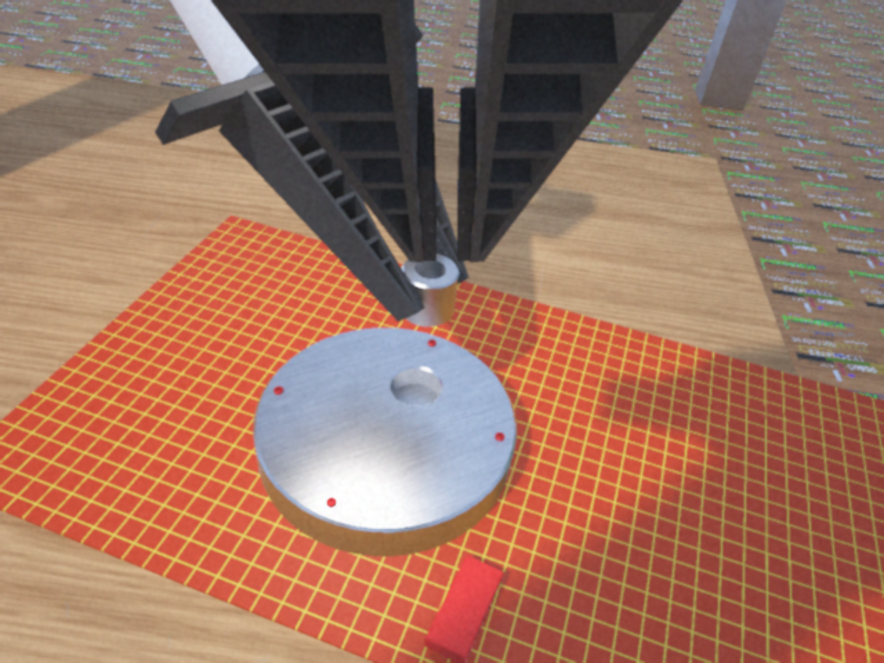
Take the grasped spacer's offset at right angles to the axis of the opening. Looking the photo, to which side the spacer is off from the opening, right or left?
Right
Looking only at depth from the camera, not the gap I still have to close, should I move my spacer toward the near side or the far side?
Toward the far side.
